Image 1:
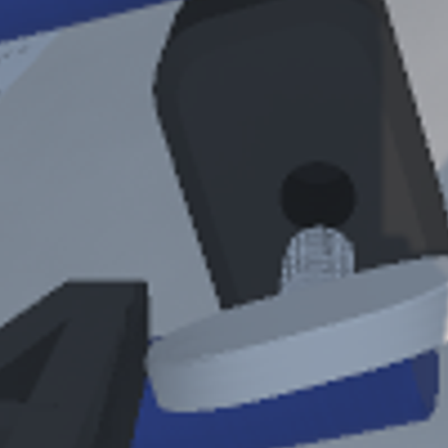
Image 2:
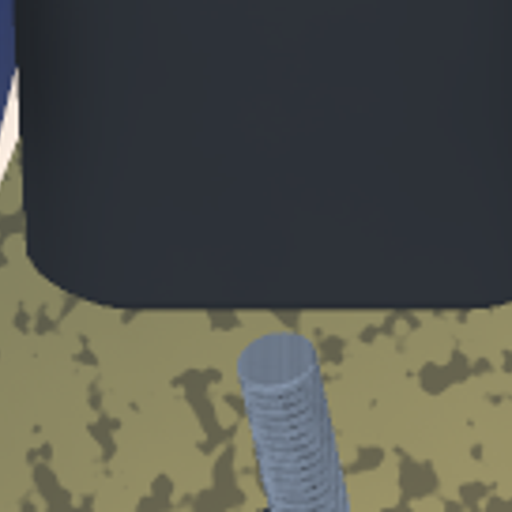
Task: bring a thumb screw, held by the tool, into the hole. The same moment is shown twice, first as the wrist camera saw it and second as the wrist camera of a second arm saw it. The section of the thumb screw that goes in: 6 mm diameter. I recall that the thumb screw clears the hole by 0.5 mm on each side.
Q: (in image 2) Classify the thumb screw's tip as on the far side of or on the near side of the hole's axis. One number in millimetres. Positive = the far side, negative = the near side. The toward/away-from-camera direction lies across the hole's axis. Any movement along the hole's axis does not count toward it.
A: -0.4
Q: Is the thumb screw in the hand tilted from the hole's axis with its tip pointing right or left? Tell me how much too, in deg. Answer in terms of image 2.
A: Left, 10 deg
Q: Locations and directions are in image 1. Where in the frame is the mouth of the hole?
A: [317, 197]
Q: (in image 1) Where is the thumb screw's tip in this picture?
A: [319, 259]
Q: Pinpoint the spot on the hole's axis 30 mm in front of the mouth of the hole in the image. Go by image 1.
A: [318, 316]
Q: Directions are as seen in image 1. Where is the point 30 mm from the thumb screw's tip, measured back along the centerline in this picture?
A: [313, 332]
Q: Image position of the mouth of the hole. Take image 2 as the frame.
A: [301, 219]
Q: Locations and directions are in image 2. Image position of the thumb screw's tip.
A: [276, 358]
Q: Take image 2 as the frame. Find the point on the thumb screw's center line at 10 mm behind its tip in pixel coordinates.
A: [300, 467]
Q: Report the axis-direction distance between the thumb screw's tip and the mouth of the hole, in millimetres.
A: 11.5 mm
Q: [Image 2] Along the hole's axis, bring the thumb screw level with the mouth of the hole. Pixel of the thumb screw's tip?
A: [274, 222]
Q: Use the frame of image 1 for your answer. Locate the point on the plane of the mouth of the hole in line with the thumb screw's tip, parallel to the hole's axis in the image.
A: [319, 217]
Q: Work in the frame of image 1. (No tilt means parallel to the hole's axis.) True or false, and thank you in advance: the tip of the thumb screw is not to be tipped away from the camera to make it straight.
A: True
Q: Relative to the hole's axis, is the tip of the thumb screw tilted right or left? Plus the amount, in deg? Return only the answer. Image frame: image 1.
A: Right, 1 deg
